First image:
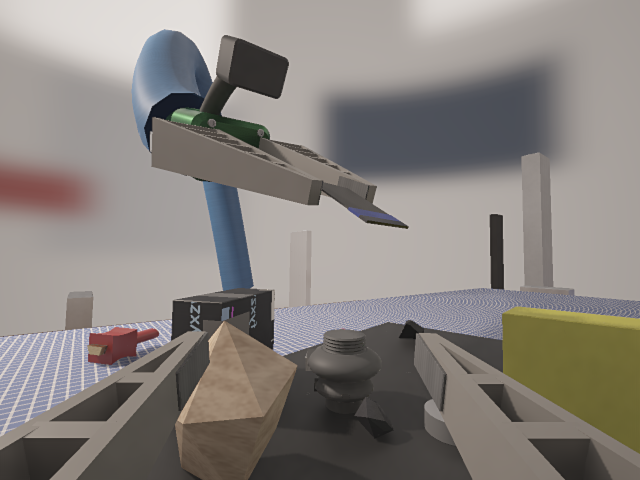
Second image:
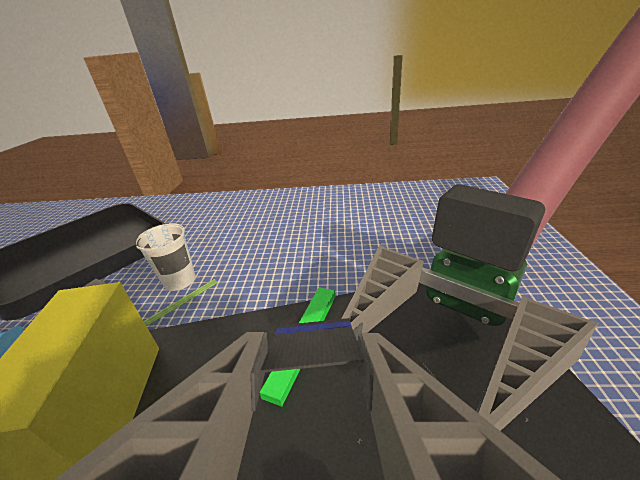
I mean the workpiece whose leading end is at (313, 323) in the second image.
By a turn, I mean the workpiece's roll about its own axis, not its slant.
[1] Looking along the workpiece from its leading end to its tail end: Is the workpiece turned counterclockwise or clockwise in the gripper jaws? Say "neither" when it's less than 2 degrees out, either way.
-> Clockwise
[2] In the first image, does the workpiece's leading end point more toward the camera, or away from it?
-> Toward
